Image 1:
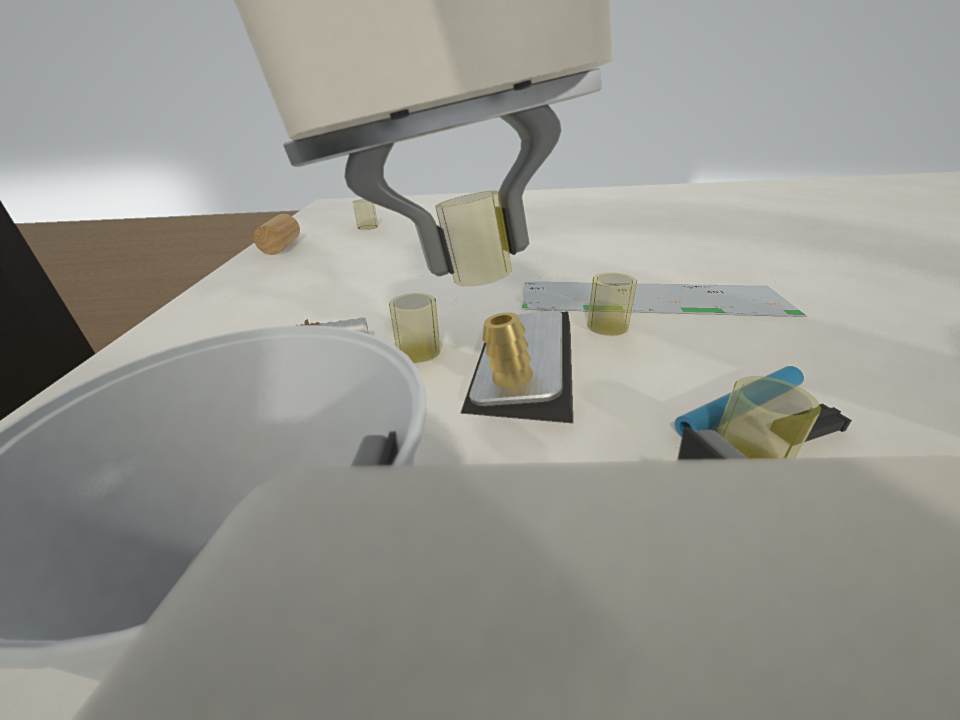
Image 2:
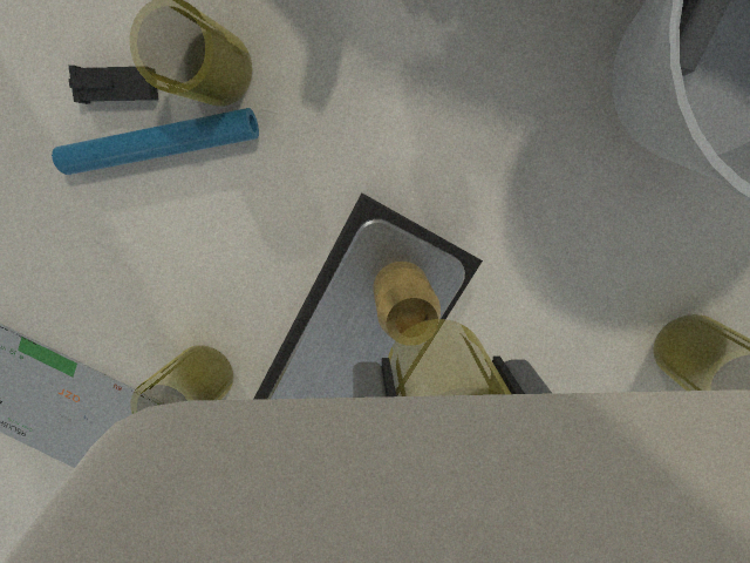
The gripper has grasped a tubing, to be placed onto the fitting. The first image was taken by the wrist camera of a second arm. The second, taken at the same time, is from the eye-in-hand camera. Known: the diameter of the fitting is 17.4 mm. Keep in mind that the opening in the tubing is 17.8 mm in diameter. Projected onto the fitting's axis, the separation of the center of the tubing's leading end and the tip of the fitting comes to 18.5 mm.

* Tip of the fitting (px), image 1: (500, 319)
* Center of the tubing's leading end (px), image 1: (483, 275)
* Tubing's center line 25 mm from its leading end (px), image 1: (467, 204)
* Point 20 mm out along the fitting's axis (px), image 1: (490, 270)
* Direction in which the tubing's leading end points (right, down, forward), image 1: [0.20, 0.85, 0.49]
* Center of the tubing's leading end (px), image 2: (435, 363)
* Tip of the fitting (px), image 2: (412, 322)
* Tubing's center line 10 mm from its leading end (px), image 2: (444, 388)
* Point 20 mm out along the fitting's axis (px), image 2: (425, 360)
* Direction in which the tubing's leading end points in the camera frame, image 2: [-0.05, -0.33, 0.94]
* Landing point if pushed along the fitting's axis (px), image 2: (422, 328)
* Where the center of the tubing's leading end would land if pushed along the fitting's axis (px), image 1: (493, 320)

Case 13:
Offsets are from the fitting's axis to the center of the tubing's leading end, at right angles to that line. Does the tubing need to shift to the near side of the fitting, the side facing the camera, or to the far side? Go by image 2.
near

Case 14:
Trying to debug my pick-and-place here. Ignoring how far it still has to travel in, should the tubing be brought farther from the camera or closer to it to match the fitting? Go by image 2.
Closer

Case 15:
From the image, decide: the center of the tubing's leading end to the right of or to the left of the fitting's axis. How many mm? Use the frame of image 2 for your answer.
Right, 2 mm

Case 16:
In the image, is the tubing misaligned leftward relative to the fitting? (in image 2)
No
